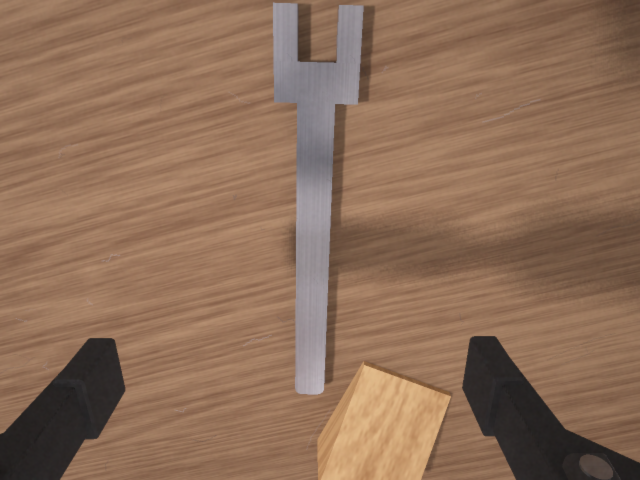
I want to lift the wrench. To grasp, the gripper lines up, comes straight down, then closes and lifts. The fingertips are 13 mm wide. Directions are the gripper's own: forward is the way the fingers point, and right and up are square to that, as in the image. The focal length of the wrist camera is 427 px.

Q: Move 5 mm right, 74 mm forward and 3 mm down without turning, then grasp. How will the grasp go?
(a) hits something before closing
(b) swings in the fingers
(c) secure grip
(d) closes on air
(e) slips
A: c
